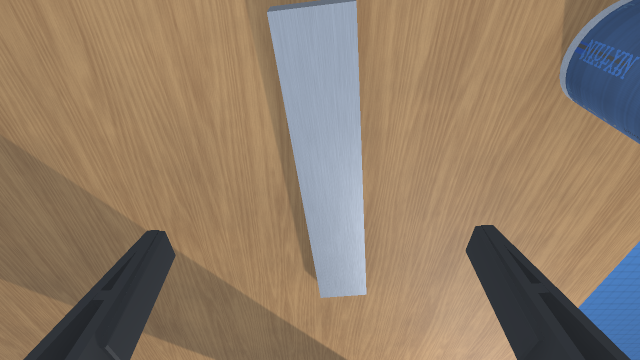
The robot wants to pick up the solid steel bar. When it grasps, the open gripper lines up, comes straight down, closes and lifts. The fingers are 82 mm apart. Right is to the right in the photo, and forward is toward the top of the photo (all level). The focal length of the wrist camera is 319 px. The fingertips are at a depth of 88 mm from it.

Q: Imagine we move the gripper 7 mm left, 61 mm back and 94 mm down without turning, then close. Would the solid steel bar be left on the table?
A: No

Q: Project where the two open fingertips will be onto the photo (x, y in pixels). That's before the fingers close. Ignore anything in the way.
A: [241, 194] and [372, 191]

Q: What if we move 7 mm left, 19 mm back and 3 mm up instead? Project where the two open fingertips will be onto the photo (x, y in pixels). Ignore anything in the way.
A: [162, 294] and [433, 289]

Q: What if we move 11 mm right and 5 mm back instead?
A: [215, 253] and [503, 249]

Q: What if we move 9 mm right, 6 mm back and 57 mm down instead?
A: [245, 150] and [435, 147]
